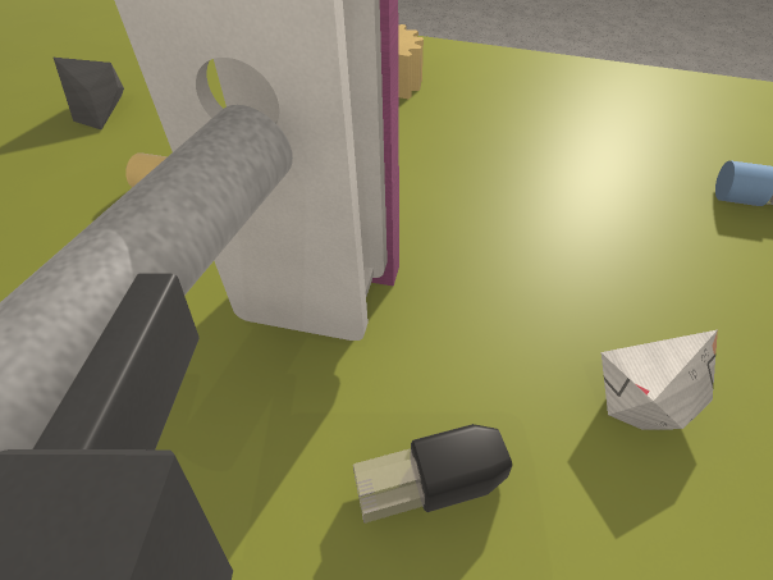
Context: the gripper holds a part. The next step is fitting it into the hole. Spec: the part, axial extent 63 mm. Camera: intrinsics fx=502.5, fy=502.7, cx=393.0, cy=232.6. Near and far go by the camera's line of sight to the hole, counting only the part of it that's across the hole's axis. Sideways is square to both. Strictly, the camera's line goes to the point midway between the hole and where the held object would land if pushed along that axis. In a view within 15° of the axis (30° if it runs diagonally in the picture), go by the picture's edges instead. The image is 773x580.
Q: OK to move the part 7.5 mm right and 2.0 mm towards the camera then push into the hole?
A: Not yet. That move goes the wrong way. Tilt the part's back end 5 degrees right and 6 degrees towards the camera, pivoting on its tip. Move the part 7.5 mm left and 2.0 mm towards the camera. Then push it straight in.

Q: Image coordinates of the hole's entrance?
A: x=237, y=99

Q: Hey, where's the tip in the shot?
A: x=253, y=143

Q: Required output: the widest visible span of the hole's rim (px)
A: 95 px

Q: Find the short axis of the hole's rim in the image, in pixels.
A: 66 px

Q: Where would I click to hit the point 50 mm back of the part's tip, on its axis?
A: x=53, y=348

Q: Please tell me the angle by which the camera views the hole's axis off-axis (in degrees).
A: 41 degrees

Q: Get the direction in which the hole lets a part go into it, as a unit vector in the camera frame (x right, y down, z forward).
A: [0.22, -0.68, 0.70]

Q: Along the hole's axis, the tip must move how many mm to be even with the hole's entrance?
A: 5.0 mm

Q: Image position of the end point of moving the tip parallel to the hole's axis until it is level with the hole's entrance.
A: x=263, y=130

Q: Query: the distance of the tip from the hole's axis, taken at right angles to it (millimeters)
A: 7.8 mm
